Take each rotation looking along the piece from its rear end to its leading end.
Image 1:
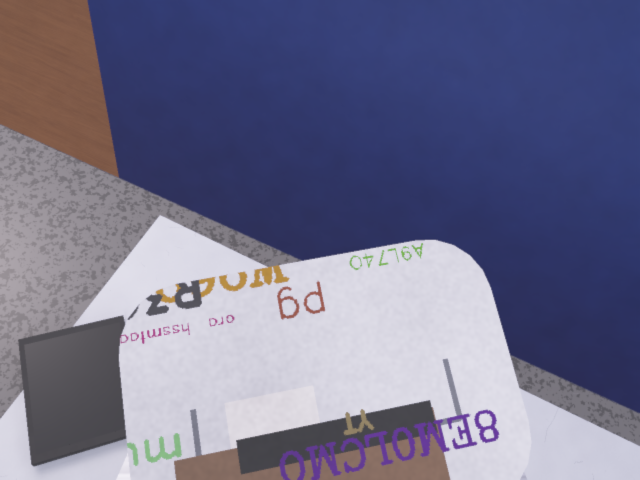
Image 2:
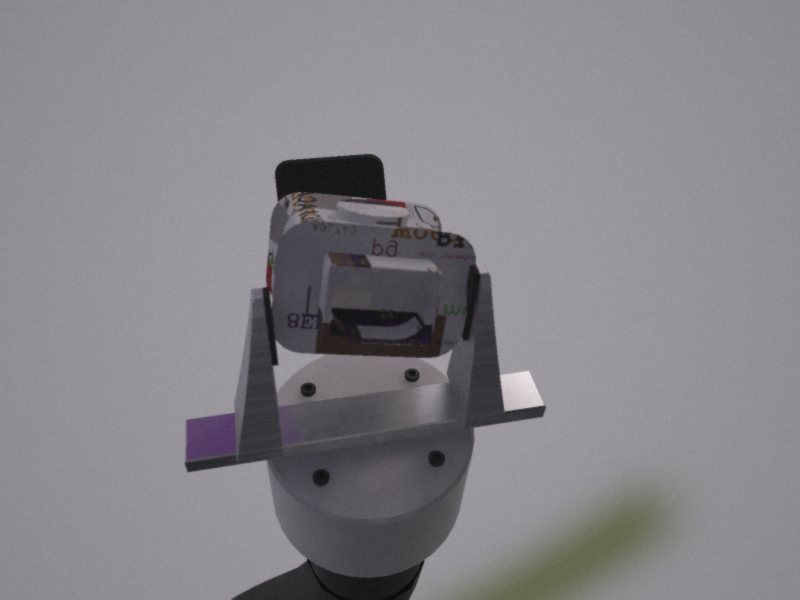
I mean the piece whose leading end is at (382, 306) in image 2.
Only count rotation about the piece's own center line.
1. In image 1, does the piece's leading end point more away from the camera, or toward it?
away

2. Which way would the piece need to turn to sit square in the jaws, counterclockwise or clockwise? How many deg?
clockwise, 10.7 deg

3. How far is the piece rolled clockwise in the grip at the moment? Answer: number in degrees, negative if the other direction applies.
-10.7
